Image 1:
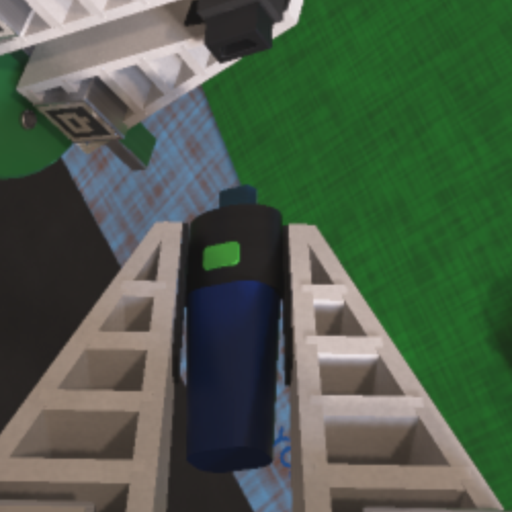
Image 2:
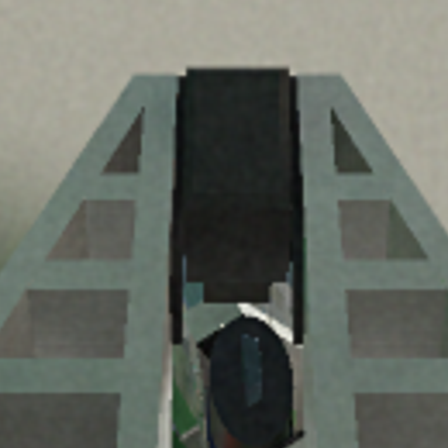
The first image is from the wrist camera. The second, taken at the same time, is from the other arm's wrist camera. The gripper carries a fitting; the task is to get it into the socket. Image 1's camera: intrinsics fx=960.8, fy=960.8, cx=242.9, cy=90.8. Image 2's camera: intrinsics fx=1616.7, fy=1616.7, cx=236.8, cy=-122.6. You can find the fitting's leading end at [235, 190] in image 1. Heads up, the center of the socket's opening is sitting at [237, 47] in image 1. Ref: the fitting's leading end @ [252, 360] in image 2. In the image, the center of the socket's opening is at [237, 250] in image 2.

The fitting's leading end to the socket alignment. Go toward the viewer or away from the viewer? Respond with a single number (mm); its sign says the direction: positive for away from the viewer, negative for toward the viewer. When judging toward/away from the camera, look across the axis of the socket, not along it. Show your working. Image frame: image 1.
Image 1: tip at [235, 190], socket at [237, 47]
Image 2: tip at [252, 360], socket at [237, 250]
Let g be the gap along the axis, d the offset away from image 1's camera, and s the offset to the right in image 1
s ≈ 1.8 mm
In image 1 it looks 24.2 mm out along the axis: 0.75 g + 0.67 d = 24.2
In image 2 it looks 1.8 mm across the axis (right is positive): -0.85 d - 0.52 s = 1.8
Solving: g = 35.1 mm, d = -3.2 mm
Final answer: 3.2
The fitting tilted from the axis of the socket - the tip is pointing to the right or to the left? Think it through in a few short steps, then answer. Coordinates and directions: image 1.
Tip at [235, 190]
30 mm back along its center line: [232, 356]
If it were straight, that would be at [223, 356]
The difference has a component of 8.8 px to the right
At about 6.63 px/mm, that's 8.8 / 6.63 = 1.3 mm
Its rear end leans asin(1.3 / 30) = 2° that way, so its tip points to the left
Final answer: left
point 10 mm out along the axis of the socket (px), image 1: [234, 86]
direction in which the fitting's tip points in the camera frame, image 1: [0.01, -0.77, 0.64]
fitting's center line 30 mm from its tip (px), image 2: [247, 440]
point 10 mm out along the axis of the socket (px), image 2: [237, 293]
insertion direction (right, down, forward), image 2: [0.00, -0.63, -0.77]
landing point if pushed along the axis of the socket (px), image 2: [254, 222]
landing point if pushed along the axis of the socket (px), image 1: [247, 37]
